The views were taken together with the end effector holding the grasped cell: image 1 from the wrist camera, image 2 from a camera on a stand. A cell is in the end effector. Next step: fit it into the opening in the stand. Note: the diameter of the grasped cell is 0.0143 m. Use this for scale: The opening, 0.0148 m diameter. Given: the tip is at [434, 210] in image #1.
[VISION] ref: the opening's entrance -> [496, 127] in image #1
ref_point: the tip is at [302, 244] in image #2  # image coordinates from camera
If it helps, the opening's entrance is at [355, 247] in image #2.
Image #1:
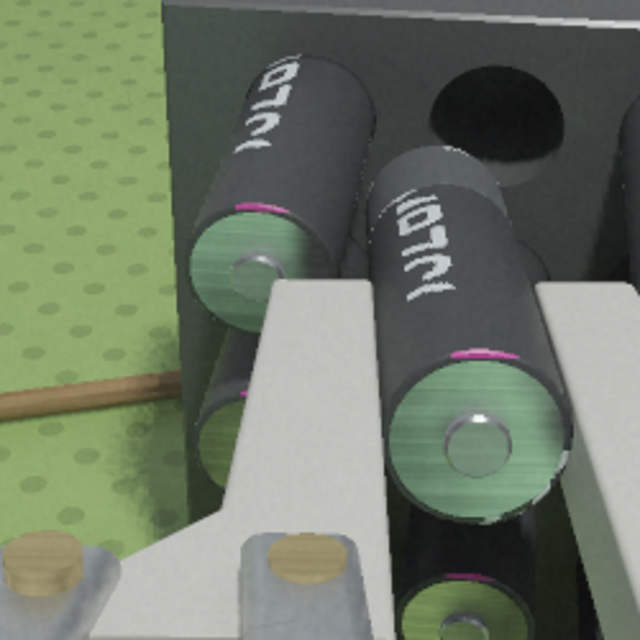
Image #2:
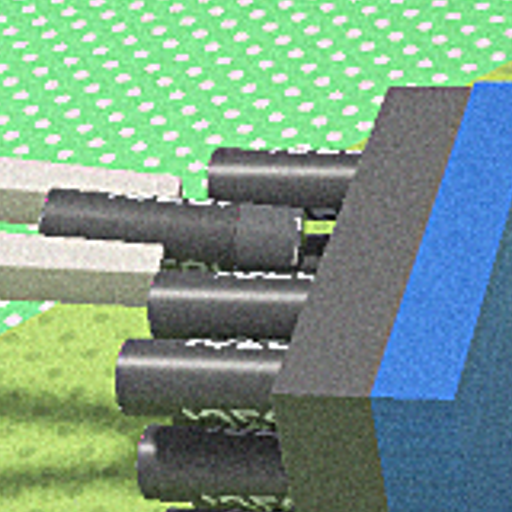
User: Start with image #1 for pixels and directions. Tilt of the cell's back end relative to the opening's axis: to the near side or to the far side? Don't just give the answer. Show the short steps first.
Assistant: Tip at [434, 210]
50 mm back along its center line: [476, 440]
If it were straight, that would be at [388, 530]
The difference has a component of 91.1 px to the near side
At about 10.58 px/mm, that's 91.1 / 10.58 = 8.6 mm
Its back end leans asin(8.6 / 50) = 10° that way, so its tip points to the far side
=> Near side

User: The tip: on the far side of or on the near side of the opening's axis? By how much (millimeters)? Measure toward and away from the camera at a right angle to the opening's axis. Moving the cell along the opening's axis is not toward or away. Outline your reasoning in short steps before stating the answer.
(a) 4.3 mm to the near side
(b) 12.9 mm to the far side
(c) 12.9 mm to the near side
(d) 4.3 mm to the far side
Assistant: Image #1: tip at [434, 210], opening at [496, 127]
Image #2: tip at [302, 244], opening at [355, 247]
Let g be the gap along the axis, d the offset away from image #1's camera, and s the offset to the right in image #1
s ≈ -5.6 mm
In image #1 it looks 9.1 mm out along the axis: 0.44 g + 0.9 d + 0.03 s = 9.1
In image #2 it looks 10.2 mm out along the axis: 0.97 g - 0.16 d + 0.19 s = 10.2
Solving: g = 12.3 mm, d = 4.3 mm
=> d

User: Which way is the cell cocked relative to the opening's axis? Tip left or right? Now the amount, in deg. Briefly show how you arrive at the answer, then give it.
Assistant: Tip at [434, 210]
50 mm back along its center line: [476, 440]
If it were straight, that would be at [388, 530]
The difference has a component of 78.1 px right
At about 13.46 px/mm, that's 78.1 / 13.46 = 5.8 mm
Its back end leans asin(5.8 / 50) = 7° that way, so its tip points left
=> 7 deg left

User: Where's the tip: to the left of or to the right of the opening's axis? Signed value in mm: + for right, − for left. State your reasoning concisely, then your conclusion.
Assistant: Tip at [434, 210], opening at [496, 127]
Gap along the axis ≈ 12.4 mm
Pushed straight in, it lands at [441, 156]
Its miss has a component of 50.9 px left
Scale that way ≈ 9.14 px/mm
Offset = 50.9 / 9.14 = 5.6 mm
=> -5.6
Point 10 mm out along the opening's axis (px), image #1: [492, 169]
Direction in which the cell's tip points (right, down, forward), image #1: [0.00, -0.32, 0.95]
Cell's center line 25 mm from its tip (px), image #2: [175, 234]
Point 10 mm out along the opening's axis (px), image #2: [304, 246]
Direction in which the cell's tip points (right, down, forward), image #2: [1.00, 0.08, -0.01]
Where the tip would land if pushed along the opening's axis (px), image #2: [364, 246]

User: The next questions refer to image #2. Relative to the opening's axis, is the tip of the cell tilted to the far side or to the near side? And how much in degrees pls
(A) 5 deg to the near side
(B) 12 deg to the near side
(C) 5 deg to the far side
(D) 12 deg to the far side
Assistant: D

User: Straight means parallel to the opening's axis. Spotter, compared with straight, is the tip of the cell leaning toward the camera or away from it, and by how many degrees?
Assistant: Away from the camera, 12°
